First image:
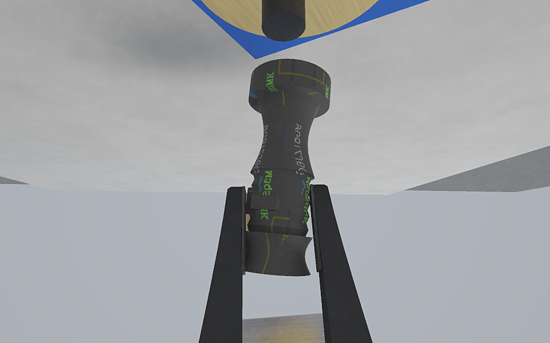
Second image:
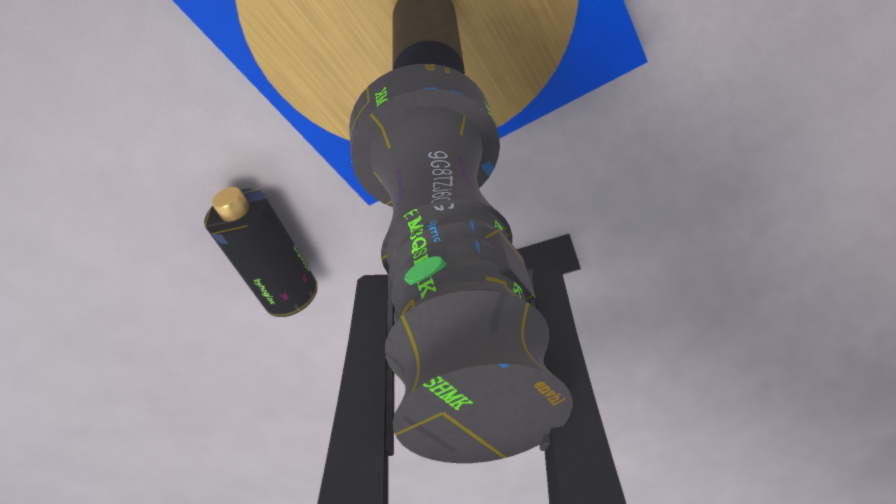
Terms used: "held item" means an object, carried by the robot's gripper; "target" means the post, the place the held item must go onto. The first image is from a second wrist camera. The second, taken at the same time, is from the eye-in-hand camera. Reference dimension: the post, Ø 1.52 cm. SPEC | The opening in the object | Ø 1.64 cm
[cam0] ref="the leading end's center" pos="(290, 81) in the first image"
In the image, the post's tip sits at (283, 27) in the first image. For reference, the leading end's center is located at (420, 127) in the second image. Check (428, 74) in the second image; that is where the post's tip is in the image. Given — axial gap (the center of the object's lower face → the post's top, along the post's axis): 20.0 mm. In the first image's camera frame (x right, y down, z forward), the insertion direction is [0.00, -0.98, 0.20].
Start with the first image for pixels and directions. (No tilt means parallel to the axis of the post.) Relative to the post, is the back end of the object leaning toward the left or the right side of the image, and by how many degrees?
Toward the left side, 5 degrees
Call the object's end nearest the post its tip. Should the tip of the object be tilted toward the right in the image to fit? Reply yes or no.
no
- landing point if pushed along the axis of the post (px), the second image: (417, 72)
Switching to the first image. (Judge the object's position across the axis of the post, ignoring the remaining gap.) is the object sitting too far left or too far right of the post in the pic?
too far right
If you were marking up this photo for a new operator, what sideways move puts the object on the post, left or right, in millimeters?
Left, 2.3 mm
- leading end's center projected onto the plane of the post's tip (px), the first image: (290, 28)
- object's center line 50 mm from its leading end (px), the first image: (277, 232)
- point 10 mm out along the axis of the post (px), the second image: (430, 100)
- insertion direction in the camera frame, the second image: [-0.07, -0.72, 0.69]
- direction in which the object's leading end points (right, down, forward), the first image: [0.09, -0.98, 0.20]
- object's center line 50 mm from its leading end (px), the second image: (468, 343)
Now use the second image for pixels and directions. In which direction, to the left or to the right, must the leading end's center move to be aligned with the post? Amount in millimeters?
right, 2.3 mm
